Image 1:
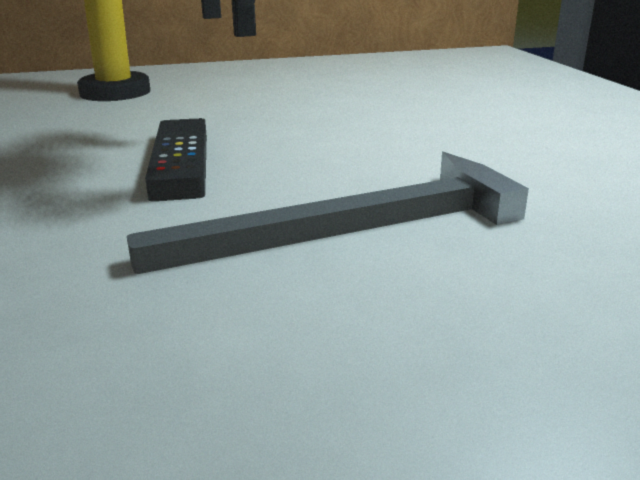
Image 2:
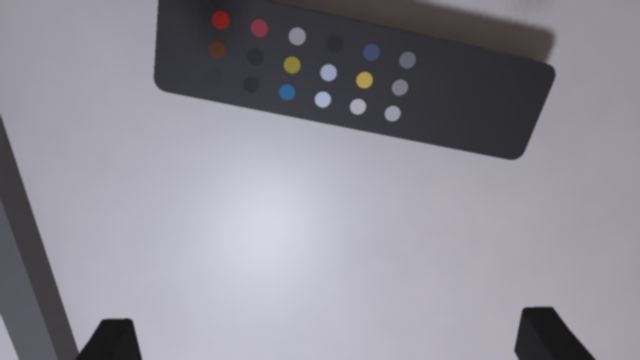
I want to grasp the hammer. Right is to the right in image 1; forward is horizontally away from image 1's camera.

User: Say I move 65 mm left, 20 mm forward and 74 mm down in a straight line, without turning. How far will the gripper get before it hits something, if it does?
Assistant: All the way
